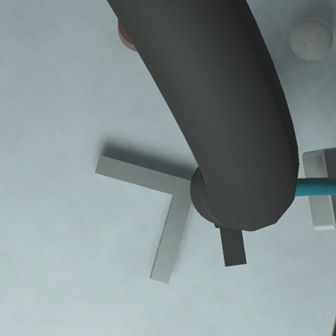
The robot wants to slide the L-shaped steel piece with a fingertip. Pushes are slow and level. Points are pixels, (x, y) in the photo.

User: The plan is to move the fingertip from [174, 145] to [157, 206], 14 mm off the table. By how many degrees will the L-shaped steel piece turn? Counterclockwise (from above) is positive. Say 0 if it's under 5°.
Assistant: 0
